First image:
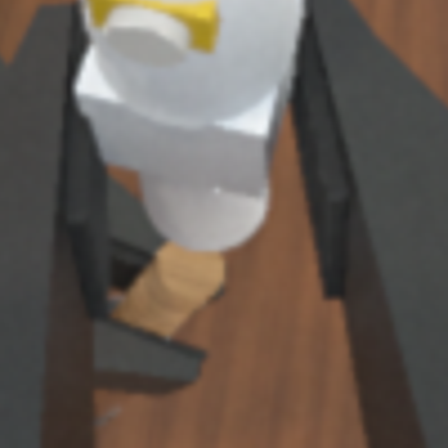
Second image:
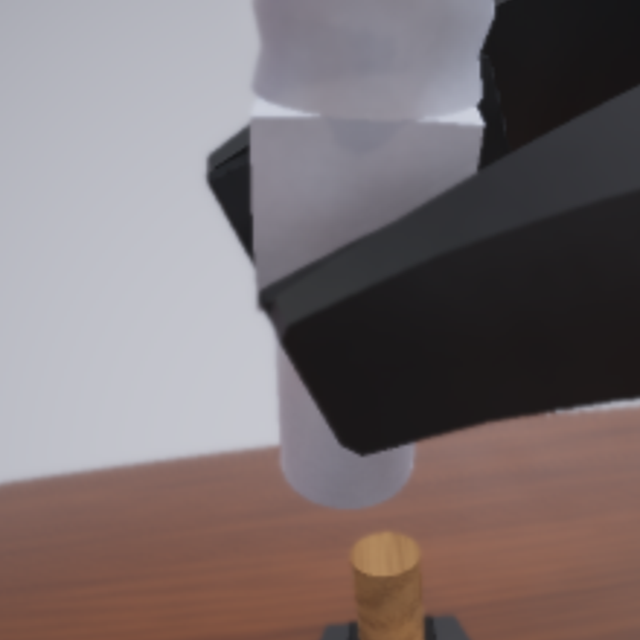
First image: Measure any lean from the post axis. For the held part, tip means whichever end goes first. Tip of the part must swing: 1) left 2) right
1
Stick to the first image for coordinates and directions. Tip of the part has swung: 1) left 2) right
2
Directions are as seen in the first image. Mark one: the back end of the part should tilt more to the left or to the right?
right
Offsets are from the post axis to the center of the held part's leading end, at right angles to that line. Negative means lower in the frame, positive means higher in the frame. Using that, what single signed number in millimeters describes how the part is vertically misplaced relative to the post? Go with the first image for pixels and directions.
+3 mm
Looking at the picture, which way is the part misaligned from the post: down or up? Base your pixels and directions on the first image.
Up
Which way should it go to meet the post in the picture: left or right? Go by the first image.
Right
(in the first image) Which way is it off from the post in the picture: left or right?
Left
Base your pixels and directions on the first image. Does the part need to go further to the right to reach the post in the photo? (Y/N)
Y
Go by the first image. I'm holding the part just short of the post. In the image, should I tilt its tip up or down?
Down
